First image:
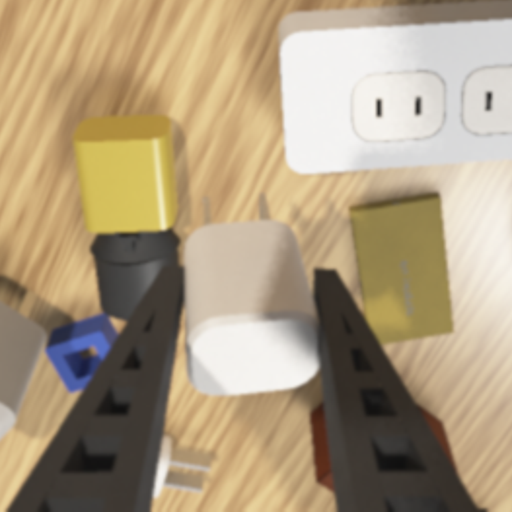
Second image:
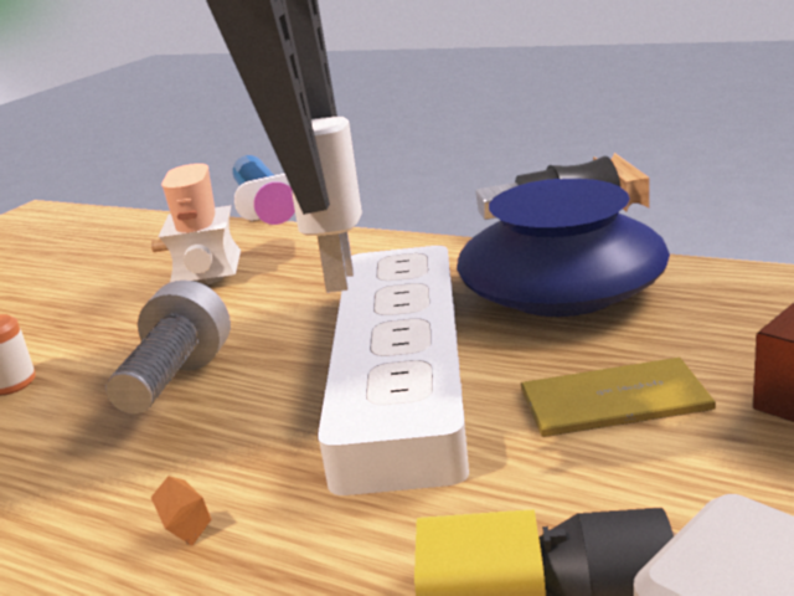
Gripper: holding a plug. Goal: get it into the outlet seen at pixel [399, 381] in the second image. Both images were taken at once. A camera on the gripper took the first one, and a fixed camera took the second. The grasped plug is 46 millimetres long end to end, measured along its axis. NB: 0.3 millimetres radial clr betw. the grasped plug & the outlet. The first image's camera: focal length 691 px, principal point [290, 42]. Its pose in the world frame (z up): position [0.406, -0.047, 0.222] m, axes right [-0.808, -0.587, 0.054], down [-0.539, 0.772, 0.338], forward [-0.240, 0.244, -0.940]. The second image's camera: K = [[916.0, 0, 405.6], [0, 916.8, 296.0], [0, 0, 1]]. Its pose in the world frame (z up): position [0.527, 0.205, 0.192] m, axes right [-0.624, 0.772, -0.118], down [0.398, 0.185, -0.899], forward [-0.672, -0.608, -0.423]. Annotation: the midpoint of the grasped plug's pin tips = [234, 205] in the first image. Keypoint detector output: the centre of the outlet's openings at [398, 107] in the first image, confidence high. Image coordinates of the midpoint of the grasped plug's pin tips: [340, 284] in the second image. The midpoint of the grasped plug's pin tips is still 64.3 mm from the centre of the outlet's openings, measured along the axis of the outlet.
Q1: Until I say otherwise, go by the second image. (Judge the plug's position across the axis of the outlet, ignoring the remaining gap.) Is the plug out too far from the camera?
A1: No

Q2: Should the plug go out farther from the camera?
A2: Yes

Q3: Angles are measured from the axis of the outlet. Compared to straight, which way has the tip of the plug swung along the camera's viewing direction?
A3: Toward the camera

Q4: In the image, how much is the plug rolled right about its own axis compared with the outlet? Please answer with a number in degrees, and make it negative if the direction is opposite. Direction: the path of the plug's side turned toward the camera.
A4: -4

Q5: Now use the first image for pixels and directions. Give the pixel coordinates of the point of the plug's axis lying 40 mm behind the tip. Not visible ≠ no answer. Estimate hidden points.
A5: [251, 330]

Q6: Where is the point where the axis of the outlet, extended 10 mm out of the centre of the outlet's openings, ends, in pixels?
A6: [405, 120]

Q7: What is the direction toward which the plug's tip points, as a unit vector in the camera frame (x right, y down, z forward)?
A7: [-0.15, -0.32, 0.93]

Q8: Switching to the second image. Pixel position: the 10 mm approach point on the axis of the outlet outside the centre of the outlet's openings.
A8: [396, 358]

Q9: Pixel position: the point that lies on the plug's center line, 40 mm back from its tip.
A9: [319, 148]

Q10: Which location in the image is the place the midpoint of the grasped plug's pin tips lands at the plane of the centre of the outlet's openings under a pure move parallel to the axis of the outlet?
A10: [370, 465]

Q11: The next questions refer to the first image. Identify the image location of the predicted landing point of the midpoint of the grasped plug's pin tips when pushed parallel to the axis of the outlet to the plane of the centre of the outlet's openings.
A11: [238, 92]

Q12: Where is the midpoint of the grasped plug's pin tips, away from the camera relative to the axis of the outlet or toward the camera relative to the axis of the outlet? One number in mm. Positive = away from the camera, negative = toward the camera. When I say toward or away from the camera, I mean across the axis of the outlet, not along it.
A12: -17.3

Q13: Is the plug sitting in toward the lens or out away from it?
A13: in

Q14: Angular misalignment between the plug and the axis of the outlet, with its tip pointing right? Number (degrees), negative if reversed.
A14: -6

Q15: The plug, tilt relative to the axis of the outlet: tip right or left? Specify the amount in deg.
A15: Left, 6°
